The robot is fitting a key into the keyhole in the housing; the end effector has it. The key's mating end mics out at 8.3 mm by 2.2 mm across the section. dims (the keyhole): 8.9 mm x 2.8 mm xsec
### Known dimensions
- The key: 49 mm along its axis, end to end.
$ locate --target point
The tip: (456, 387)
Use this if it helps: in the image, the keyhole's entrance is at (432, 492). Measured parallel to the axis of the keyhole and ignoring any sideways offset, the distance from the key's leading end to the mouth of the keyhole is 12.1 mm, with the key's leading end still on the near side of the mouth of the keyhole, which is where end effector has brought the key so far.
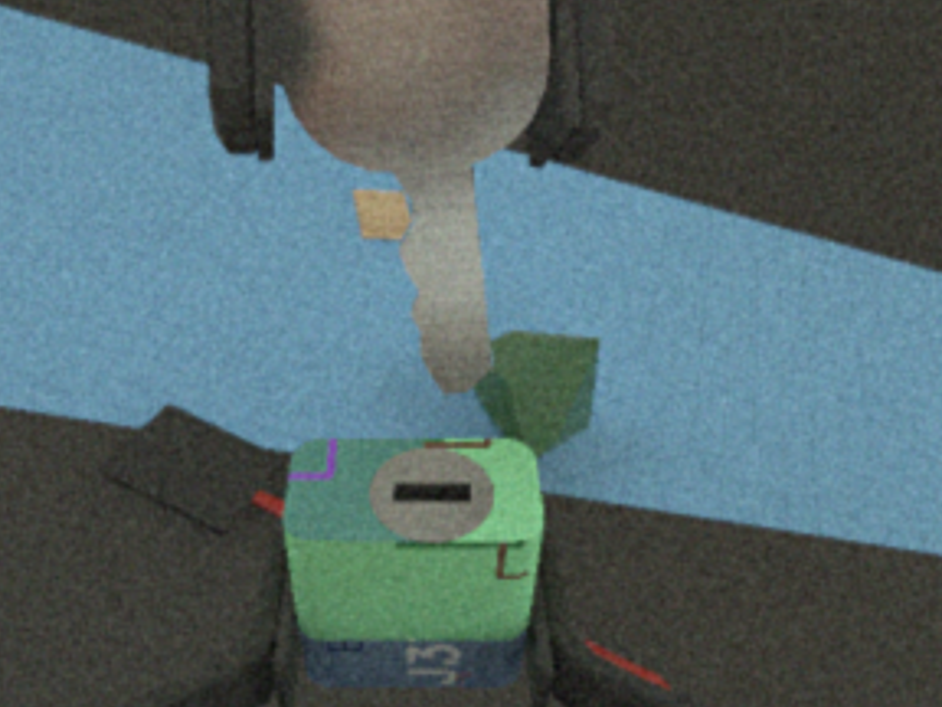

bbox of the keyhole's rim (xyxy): [392, 483, 471, 502]
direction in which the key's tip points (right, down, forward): [0.13, 0.81, 0.57]
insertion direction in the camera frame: [-0.01, 0.75, 0.66]
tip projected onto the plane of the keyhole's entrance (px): (452, 464)
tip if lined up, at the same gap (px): (433, 415)

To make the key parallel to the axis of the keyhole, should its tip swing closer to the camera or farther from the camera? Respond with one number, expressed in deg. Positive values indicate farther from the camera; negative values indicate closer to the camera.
+6

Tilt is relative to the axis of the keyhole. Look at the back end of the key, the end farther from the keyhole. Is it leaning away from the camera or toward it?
Away

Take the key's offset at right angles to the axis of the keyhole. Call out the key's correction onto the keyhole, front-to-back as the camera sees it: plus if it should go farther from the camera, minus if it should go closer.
-4.6 mm

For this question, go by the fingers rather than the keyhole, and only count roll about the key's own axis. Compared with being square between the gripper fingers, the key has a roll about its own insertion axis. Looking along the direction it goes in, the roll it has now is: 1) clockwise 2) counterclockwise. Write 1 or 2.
1

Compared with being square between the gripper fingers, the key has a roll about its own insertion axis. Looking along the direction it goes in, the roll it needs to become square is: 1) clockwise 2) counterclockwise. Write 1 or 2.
2

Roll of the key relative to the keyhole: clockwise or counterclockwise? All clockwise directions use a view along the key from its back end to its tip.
clockwise

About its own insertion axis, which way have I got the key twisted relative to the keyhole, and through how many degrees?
Clockwise, through 5 degrees.

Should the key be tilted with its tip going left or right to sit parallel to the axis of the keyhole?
left

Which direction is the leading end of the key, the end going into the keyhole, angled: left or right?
right
